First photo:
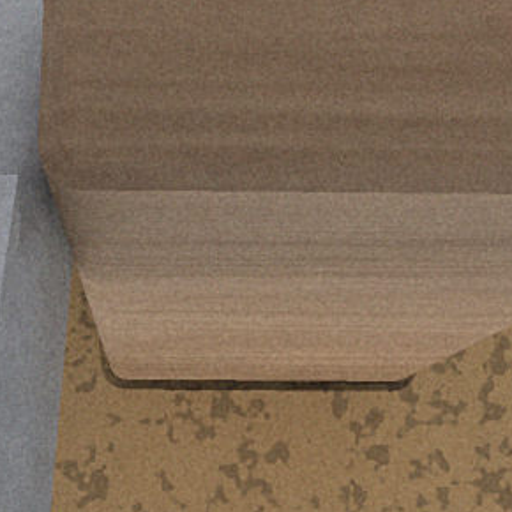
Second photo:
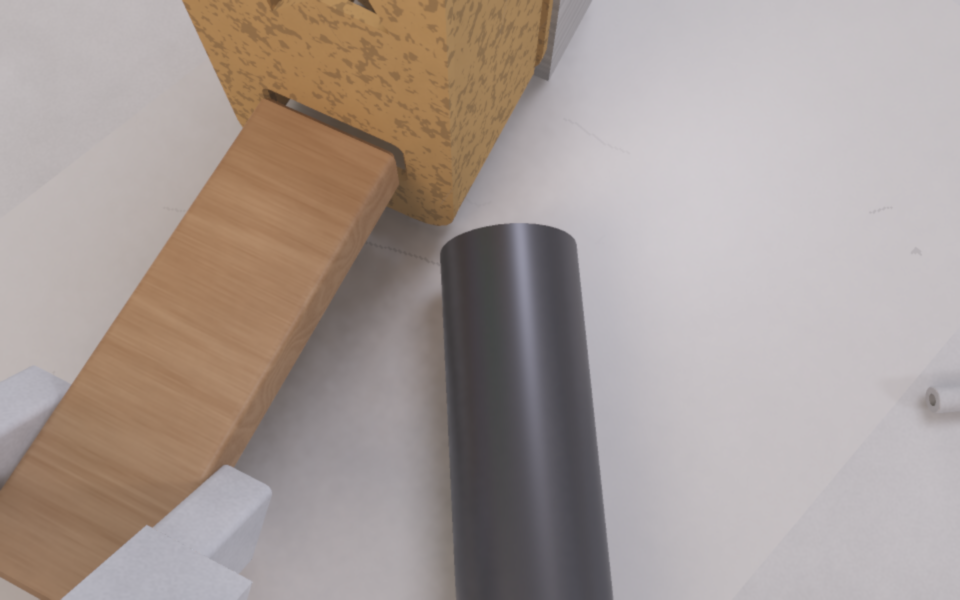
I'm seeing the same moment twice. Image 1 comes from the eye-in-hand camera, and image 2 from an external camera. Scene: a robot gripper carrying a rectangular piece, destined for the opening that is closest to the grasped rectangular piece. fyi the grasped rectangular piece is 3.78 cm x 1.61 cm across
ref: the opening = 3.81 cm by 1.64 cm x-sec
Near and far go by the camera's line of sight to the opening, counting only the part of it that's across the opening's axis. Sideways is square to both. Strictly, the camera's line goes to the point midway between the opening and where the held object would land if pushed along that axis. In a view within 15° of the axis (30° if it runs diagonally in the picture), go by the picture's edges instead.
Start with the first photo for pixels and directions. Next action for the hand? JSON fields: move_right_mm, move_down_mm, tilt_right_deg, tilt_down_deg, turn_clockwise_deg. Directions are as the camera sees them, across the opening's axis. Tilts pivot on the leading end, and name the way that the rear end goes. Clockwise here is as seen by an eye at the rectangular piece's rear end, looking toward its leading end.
{"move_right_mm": -0.1, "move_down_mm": -0.1, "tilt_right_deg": 0, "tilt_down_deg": 0, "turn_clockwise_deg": 0}
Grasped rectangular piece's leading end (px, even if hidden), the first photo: (259, 315)
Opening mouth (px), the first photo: (258, 315)
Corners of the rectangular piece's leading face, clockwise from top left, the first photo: (120, 260), (396, 262), (400, 372), (118, 369)
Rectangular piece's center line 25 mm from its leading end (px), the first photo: (274, 289)
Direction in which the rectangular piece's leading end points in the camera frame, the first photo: [-0.01, 0.33, 0.94]
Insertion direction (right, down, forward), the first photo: [-0.01, 0.33, 0.94]
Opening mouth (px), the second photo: (335, 136)
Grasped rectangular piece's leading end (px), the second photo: (333, 139)
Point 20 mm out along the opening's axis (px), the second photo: (296, 199)
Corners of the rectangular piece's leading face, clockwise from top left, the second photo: (267, 97), (393, 153), (397, 179), (278, 126)
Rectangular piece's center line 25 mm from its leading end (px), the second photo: (283, 219)
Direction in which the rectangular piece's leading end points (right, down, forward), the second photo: [0.44, -0.84, 0.31]
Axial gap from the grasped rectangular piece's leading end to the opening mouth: 1.1 mm
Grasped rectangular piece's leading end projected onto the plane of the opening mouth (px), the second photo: (335, 135)
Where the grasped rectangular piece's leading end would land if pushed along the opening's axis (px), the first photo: (258, 316)
